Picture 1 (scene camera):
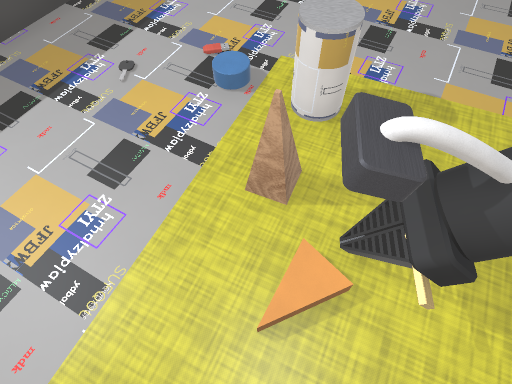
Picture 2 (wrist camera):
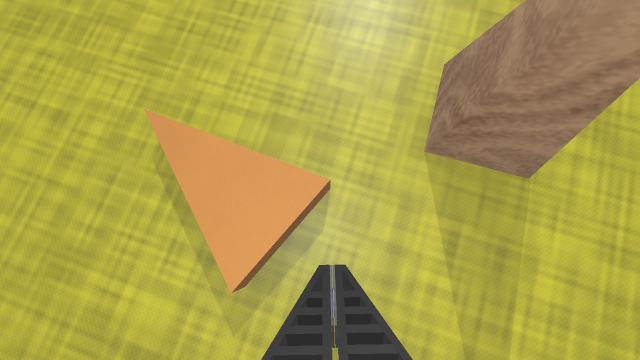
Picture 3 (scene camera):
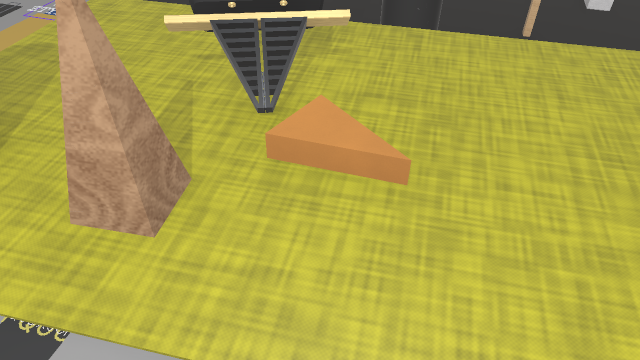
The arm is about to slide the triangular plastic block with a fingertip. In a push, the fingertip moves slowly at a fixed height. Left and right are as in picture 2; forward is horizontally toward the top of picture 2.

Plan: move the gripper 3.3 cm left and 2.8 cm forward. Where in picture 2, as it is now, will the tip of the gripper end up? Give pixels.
[255, 208]

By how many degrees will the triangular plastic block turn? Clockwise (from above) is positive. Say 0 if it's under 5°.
0
